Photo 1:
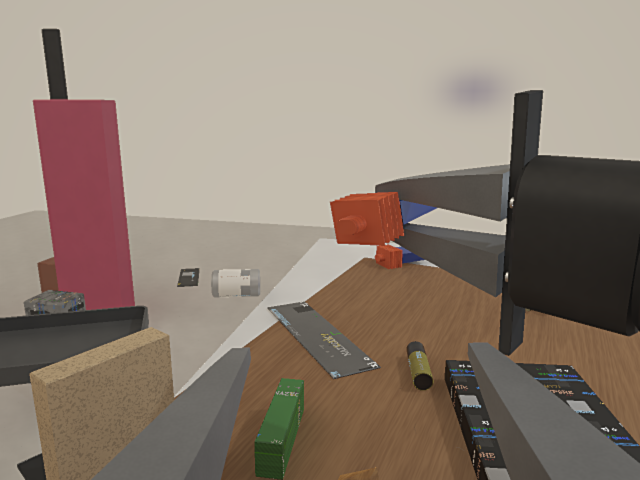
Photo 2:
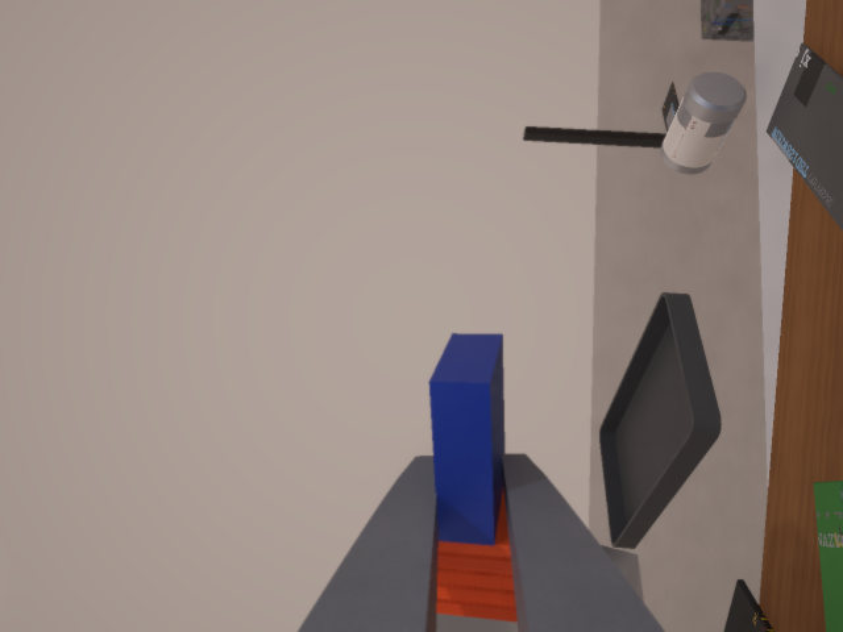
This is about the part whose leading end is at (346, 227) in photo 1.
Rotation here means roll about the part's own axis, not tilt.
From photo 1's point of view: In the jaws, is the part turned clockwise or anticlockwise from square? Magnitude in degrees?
Anticlockwise, 9°
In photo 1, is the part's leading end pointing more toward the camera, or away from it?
Toward
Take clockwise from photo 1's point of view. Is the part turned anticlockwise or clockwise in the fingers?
Anticlockwise
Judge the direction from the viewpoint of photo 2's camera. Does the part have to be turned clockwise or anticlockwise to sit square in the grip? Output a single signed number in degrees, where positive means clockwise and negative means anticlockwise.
-9
